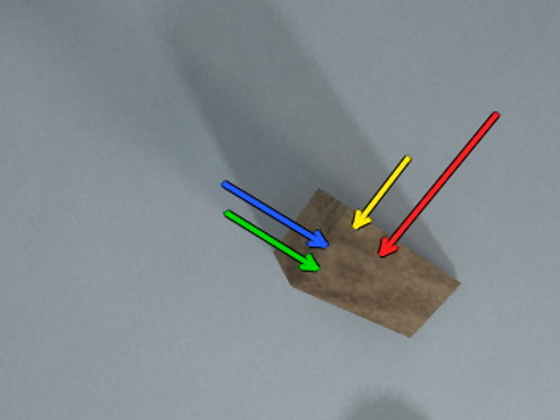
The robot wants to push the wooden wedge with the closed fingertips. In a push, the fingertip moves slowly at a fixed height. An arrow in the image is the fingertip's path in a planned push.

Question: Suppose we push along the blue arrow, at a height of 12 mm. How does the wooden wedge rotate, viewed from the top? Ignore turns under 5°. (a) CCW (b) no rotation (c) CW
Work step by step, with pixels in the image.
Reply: The push goes from (224, 184) to (324, 244).
In the image, it goes mostly right.
The center of mass is at (357, 264).
The push's line passes through the center of mass.
Pushing right, through the center of mass, slides it with almost no turn.
Answer: b
